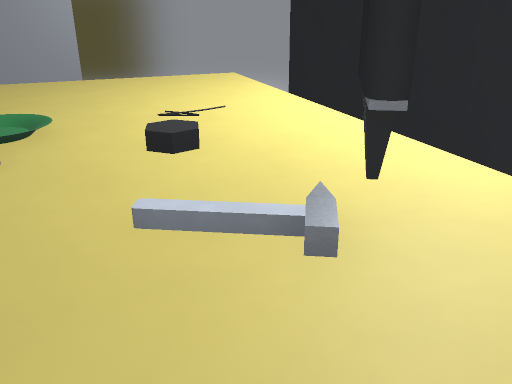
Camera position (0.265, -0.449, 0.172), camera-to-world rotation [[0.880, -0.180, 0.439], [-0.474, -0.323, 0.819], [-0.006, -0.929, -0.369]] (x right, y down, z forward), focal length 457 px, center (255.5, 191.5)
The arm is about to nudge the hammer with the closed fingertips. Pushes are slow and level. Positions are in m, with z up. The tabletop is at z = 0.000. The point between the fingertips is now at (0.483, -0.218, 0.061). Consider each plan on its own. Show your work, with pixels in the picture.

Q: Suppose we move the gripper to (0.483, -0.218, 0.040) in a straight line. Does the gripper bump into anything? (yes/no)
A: Path of the gripper's tip: (371, 177) to (369, 204)
Height above the table: 0.061 m to 0.040 m
Nothing is in the way.
Answer: no

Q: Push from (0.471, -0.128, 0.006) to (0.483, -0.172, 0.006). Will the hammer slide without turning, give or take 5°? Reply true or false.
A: Center of mass: (310, 219)
Path: (289, 207) to (328, 223)
Looking along the push, its line passes 0.016 m left of the center of mass.
Pushing on the left turns it clockwise.
Answer: false

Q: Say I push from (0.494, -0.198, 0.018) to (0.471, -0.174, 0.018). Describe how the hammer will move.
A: Center of mass: (310, 219)
Path: (360, 217) to (319, 213)
The line of the push goes through the center of mass.
That leaves almost no lever to turn it.
Answer: It slides along with almost no turn.
